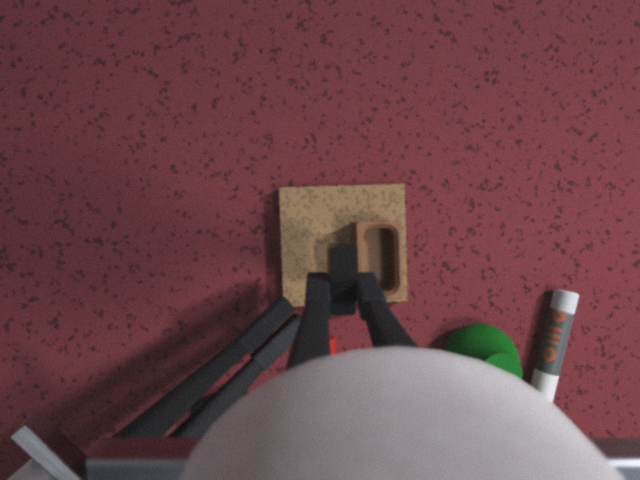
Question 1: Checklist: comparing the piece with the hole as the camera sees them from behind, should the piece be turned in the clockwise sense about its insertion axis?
No
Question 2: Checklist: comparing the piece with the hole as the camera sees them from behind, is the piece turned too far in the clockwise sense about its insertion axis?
Yes
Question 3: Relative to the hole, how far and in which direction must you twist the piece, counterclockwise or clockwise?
Twist it 2° counterclockwise.
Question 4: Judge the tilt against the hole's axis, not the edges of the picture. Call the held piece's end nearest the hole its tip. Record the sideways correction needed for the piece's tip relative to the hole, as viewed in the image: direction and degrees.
Left, 3°
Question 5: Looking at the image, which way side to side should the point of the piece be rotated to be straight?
Left
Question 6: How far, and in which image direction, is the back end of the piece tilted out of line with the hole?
3° to the left
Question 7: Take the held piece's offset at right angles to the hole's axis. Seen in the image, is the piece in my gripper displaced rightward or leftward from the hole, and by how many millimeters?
Leftward, 23.6 mm
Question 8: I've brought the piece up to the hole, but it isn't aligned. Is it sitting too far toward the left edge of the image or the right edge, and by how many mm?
The left edge, 23.6 mm
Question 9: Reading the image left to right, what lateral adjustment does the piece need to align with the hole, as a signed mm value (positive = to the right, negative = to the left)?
+23.6 mm
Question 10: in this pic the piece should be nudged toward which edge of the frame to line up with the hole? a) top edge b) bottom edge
a
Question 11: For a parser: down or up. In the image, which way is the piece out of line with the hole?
down
